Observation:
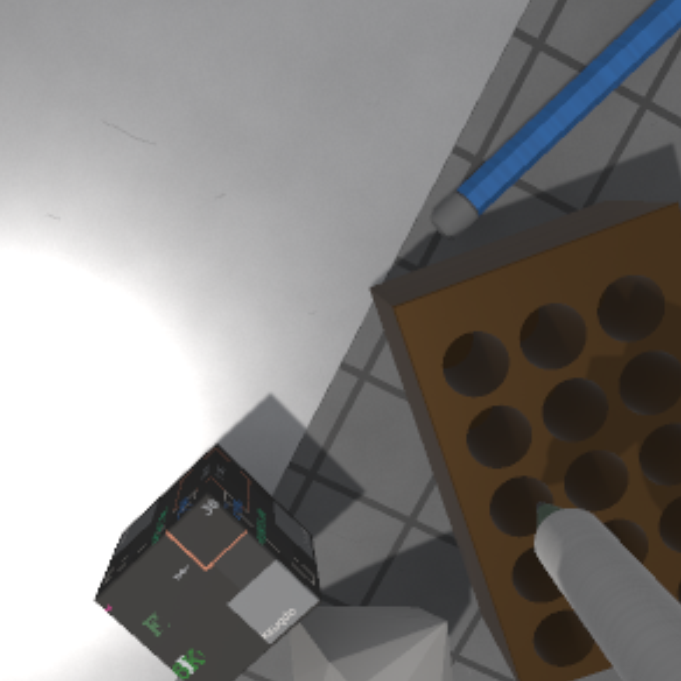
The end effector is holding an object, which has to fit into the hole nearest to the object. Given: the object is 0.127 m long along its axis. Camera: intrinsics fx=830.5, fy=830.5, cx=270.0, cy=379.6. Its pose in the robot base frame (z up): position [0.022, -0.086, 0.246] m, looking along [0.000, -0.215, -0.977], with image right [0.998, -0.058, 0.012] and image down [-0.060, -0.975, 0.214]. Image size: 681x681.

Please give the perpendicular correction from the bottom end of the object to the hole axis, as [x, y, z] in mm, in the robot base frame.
[-2.0, -3.5, 0.0]
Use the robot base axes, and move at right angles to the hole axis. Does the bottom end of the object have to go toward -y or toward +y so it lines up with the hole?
-y
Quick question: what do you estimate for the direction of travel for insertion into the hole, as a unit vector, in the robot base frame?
[0.00, 0.00, -1.00]
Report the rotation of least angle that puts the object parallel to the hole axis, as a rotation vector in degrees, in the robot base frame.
[1, 3, 0]
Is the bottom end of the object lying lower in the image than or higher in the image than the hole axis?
Higher
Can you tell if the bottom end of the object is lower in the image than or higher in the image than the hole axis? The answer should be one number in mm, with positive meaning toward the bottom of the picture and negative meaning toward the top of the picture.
-3.6
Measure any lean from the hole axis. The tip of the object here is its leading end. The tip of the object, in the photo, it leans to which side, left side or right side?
right
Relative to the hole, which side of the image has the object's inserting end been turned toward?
Right
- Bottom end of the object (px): (539, 504)
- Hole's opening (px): (521, 506)
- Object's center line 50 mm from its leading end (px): (615, 596)
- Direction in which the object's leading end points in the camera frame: [0.03, -0.20, 0.98]
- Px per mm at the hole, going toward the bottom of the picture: 3.7
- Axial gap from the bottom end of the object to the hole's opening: 8.0 mm
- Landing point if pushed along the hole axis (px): (529, 493)
